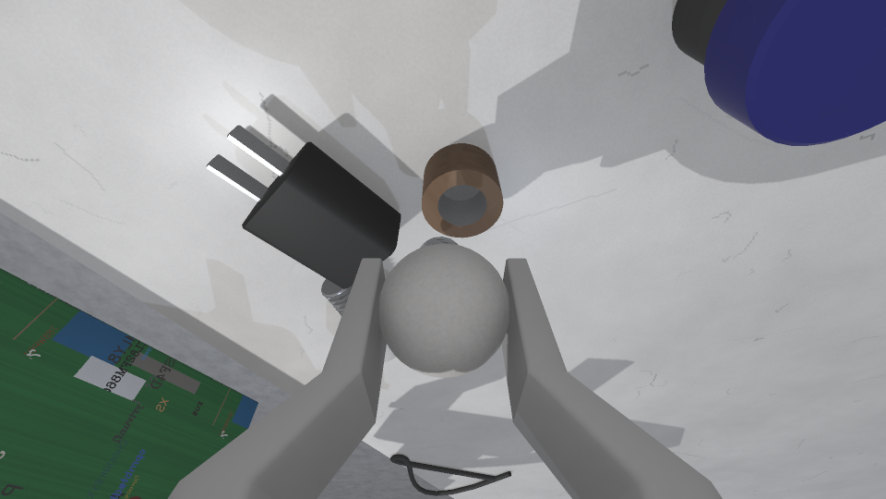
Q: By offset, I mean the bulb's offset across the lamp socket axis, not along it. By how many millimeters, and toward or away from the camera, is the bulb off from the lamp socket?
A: 11.7 mm away from the camera.

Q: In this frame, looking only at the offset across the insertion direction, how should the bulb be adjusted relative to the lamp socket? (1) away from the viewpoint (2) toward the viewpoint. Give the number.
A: 2

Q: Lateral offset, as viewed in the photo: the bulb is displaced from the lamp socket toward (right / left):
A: Left

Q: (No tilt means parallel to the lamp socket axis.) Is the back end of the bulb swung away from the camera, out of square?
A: No

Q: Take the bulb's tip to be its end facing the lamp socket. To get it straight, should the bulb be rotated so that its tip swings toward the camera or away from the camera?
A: Toward the camera

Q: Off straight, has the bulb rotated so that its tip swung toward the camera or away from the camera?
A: Away from the camera

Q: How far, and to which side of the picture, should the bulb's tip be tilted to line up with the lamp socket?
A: 3° to the right

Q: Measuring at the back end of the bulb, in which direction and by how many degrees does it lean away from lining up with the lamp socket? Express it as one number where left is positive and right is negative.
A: -3°
